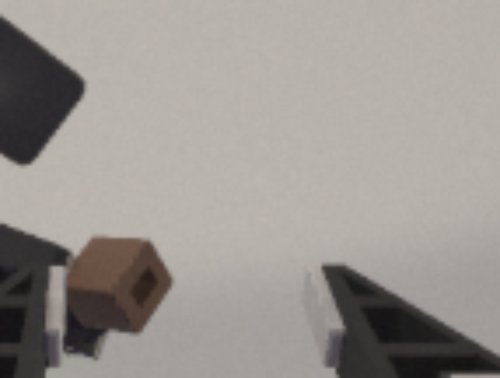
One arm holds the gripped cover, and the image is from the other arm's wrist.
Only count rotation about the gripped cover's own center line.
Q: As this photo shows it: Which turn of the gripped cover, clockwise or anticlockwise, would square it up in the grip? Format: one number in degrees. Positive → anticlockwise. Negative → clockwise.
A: 22
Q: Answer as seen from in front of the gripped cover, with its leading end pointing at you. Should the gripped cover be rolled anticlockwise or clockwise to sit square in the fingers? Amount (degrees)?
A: Anticlockwise, 22 deg
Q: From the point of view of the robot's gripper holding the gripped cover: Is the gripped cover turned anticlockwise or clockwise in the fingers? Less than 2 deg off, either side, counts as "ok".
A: Anticlockwise
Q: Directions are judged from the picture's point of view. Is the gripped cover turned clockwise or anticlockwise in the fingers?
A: Clockwise
